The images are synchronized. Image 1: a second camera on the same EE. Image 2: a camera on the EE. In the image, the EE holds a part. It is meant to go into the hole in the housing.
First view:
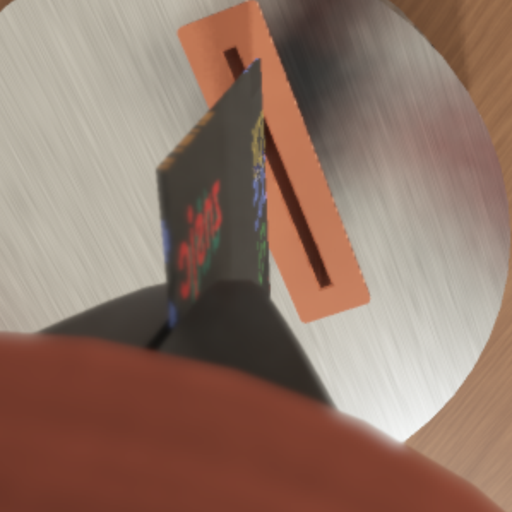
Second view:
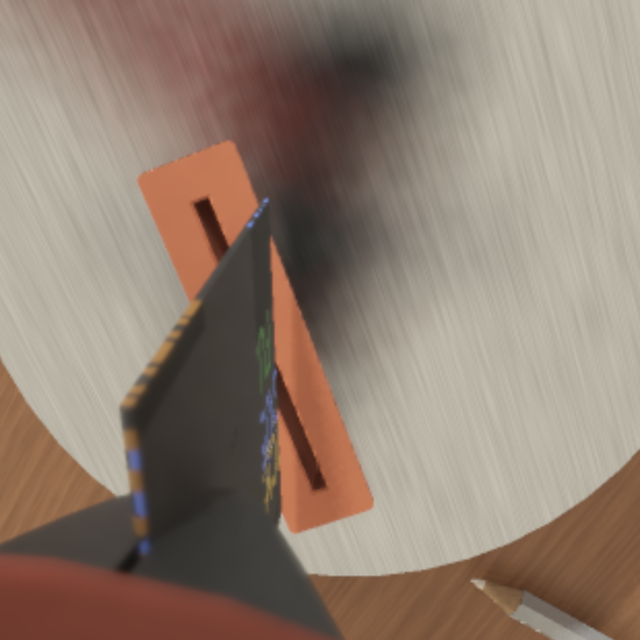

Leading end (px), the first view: [264, 195]
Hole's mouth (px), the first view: [280, 176]
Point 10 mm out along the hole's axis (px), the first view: [276, 190]
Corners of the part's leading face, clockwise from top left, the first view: [256, 65], [261, 65], [271, 310], [267, 310]
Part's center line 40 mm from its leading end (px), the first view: [241, 268]
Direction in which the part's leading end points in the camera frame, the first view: [-0.02, -0.36, 0.93]
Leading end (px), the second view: [273, 366]
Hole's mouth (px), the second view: [264, 354]
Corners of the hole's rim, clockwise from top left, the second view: [192, 203], [208, 197], [327, 487], [313, 492]
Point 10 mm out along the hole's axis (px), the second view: [258, 371]
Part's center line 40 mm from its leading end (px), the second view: [241, 471]
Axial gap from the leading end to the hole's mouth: 10 mm
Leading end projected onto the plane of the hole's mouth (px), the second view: [278, 349]
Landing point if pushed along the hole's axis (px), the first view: [269, 180]

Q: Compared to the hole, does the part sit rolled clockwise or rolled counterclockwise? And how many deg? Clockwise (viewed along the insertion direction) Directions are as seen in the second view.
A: Clockwise, 20°

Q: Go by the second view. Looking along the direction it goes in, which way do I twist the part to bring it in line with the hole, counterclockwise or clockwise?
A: Twist it 20° counterclockwise.

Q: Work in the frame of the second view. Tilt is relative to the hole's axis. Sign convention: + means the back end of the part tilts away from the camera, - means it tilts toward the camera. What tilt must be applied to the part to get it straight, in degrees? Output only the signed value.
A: -2

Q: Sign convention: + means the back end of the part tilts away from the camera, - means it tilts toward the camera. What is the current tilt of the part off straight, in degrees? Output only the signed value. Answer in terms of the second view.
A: +2

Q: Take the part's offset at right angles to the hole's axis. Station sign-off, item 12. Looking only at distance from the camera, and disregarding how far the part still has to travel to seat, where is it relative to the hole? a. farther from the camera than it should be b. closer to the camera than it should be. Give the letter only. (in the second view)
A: b

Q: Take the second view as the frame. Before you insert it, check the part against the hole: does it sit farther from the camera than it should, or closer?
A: Closer
